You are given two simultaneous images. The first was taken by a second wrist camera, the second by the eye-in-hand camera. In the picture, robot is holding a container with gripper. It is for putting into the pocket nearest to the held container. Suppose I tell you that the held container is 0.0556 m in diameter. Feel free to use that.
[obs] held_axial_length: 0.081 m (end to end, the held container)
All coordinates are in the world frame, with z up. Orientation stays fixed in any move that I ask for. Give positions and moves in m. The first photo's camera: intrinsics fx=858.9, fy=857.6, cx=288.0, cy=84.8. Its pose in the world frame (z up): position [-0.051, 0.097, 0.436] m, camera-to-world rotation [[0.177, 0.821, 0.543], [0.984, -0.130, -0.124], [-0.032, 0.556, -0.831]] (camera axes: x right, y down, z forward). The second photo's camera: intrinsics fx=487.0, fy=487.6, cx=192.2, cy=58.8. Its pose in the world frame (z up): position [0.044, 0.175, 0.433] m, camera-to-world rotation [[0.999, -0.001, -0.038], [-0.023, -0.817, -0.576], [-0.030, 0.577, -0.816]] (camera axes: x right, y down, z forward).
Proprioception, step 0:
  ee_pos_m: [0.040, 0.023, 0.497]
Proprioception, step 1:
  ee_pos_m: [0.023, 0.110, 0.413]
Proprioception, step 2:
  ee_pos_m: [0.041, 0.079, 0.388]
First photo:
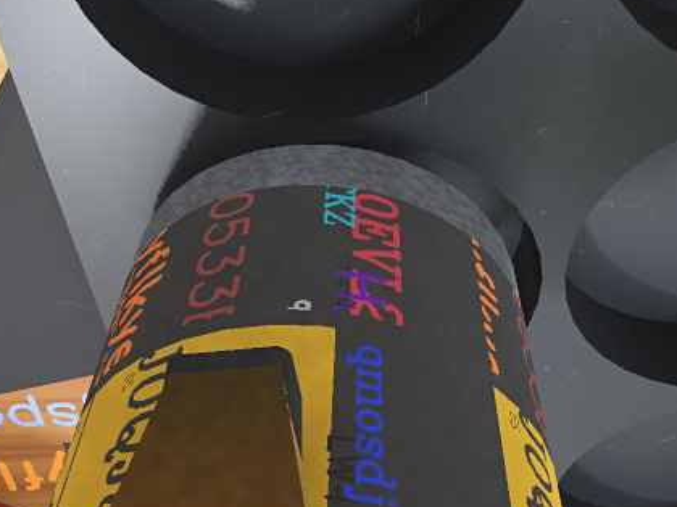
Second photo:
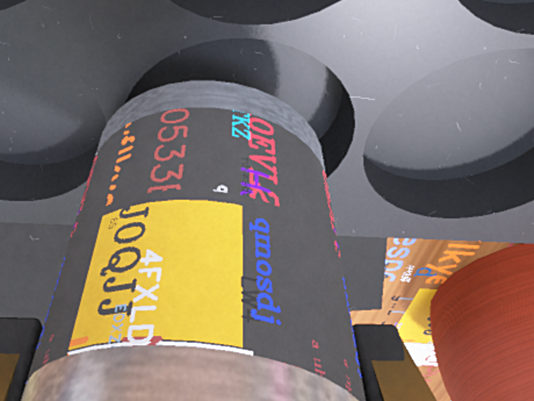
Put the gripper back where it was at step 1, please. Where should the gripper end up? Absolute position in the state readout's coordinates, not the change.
[0.023, 0.110, 0.413]
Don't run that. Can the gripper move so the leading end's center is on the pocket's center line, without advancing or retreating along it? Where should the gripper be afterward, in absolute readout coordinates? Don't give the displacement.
[0.048, 0.082, 0.388]
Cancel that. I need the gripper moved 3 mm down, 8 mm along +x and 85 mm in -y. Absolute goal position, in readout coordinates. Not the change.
[0.049, -0.006, 0.385]
